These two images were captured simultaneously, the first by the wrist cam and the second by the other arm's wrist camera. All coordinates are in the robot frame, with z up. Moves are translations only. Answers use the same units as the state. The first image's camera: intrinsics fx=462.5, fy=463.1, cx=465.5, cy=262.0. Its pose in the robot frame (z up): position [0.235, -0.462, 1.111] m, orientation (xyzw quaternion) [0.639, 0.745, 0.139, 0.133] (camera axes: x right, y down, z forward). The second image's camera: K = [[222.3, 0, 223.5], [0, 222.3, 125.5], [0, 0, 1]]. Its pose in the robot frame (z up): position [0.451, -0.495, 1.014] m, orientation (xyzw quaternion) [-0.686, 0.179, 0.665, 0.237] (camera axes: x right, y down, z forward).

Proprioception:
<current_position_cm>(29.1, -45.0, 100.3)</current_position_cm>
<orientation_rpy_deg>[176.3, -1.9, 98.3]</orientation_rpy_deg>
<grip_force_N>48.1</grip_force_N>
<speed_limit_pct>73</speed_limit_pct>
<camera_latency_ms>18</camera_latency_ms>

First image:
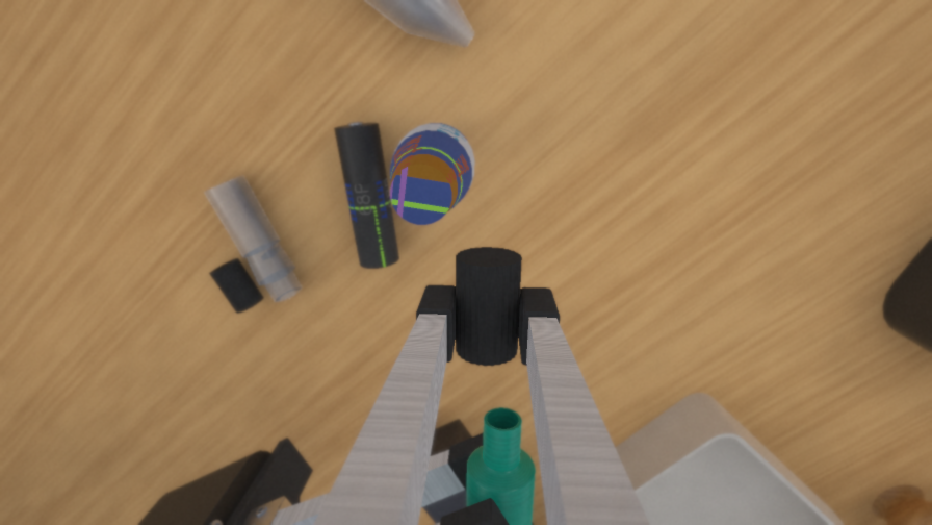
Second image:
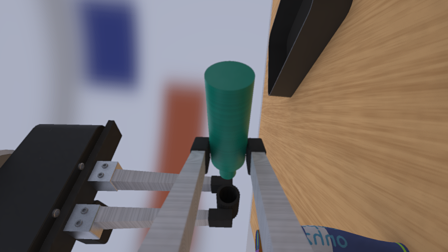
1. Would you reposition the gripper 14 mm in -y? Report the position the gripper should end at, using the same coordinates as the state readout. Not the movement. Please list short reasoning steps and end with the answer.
Now at (29.1, -45.0, 100.3)
Move by (0.0, -1.4, 0.0)
x: 29.1 + 0.0 = 29.1
y: -45.0 - 1.4 = -46.4
z: 100.3 + 0.0 = 100.3
Answer: (29.1, -46.4, 100.3)

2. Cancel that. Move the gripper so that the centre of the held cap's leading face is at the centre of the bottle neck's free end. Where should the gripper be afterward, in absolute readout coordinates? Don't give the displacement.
(31.1, -44.2, 100.5)
